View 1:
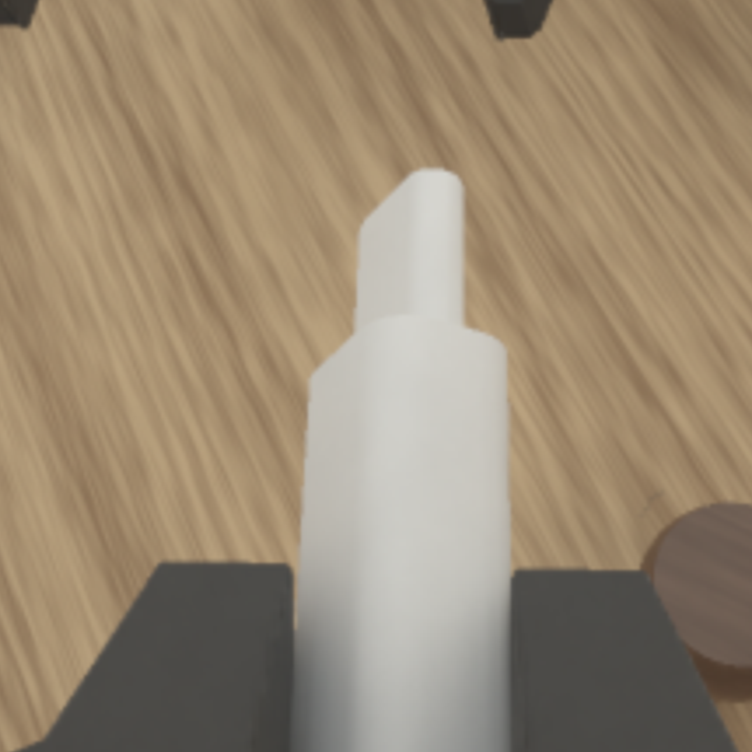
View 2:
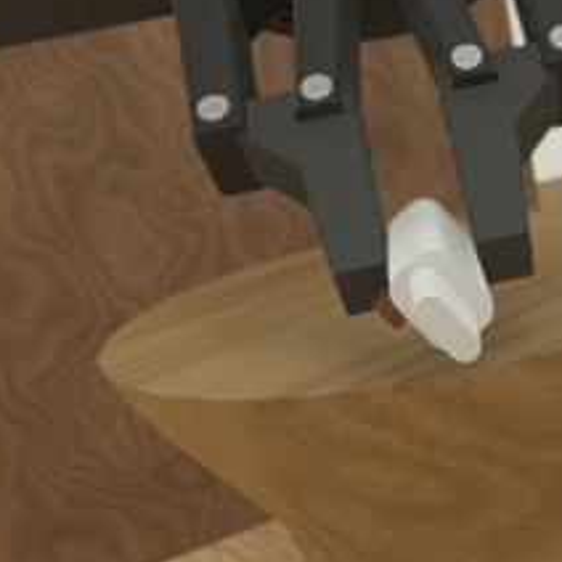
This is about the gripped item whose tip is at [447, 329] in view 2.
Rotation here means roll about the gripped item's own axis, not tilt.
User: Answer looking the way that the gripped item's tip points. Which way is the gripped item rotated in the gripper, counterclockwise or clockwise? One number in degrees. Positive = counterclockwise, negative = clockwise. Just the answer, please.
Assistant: -29.3
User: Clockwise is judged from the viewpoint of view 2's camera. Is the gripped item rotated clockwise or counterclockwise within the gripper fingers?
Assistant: counterclockwise
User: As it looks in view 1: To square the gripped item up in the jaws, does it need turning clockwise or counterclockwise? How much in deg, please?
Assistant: 29.3° counterclockwise
